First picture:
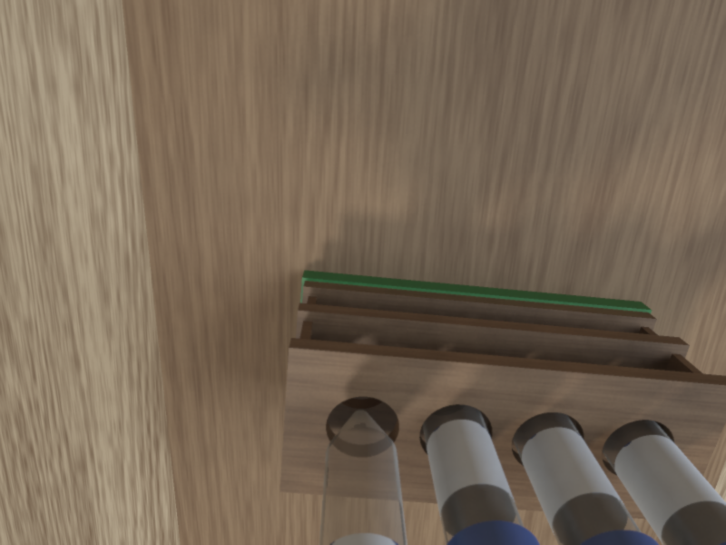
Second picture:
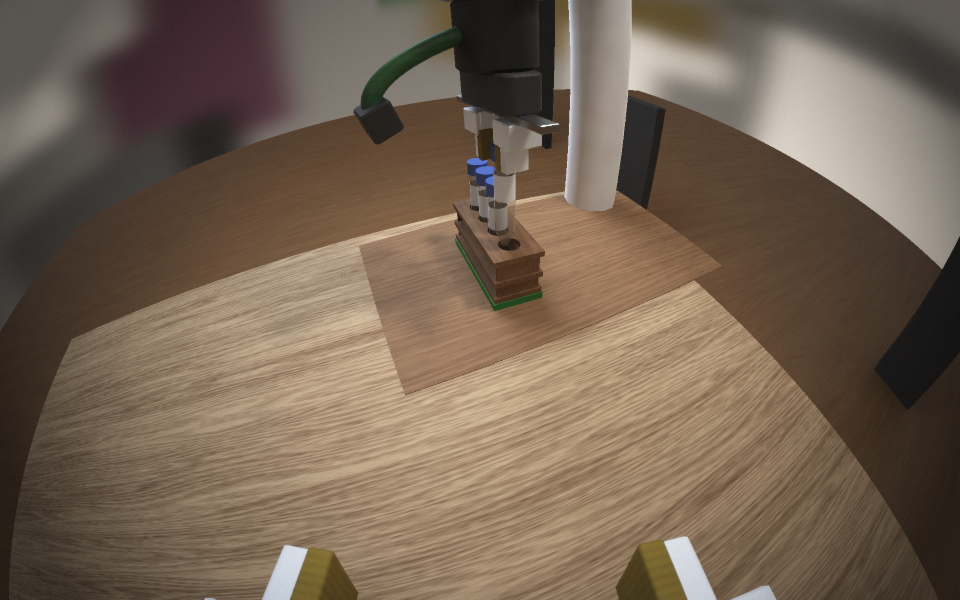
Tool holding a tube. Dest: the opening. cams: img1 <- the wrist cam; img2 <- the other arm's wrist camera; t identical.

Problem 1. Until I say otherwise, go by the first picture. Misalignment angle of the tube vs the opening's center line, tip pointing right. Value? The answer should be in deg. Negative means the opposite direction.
0
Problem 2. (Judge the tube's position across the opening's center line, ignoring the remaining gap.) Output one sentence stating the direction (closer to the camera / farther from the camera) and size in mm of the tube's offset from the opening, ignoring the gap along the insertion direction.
The tube is 5.0 mm closer to the camera.
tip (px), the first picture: (360,416)
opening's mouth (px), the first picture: (362,427)
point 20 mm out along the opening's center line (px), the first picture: (363,477)
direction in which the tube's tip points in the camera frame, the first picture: [-0.01, -0.36, 0.93]
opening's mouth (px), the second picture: (509,244)
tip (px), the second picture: (504,244)
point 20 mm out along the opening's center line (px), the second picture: (509,226)
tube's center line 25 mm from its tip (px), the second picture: (504,221)
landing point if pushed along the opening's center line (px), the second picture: (504,246)
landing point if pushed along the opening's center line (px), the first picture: (360,413)
